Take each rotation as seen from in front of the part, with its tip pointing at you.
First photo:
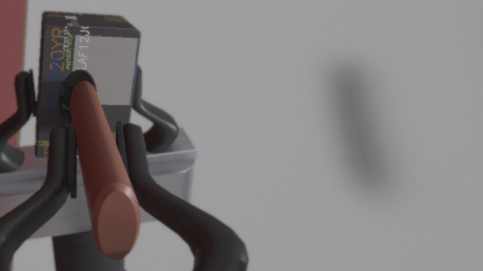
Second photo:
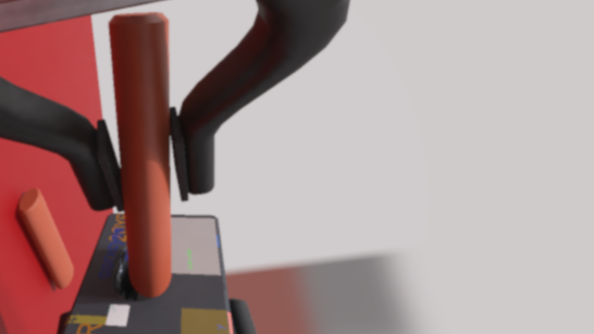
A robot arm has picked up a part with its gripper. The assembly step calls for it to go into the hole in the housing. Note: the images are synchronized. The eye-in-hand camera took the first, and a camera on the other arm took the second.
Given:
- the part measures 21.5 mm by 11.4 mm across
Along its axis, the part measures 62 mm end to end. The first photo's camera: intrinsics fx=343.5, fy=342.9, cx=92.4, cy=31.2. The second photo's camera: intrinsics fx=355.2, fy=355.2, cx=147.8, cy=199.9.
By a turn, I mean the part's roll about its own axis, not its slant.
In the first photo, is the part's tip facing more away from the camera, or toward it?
away
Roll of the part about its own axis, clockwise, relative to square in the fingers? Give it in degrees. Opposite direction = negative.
0
